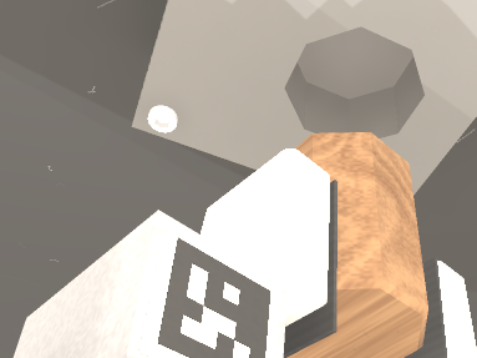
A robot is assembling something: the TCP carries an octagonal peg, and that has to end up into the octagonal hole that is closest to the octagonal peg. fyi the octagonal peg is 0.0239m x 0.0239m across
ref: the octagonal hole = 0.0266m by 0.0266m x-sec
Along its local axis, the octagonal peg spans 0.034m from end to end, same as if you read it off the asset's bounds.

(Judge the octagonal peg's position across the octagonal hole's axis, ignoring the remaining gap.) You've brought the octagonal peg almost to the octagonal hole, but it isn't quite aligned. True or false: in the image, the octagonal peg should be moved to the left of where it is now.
False
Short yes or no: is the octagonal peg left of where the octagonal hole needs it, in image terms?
Yes
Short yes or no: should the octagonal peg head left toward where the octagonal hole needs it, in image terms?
No
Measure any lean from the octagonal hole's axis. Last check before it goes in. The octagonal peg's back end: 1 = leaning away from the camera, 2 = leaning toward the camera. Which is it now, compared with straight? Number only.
2
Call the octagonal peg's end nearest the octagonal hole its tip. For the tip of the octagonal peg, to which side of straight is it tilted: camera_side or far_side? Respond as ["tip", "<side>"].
["tip", "far_side"]
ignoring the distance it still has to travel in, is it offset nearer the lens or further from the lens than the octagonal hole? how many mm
further from the lens, 2 mm
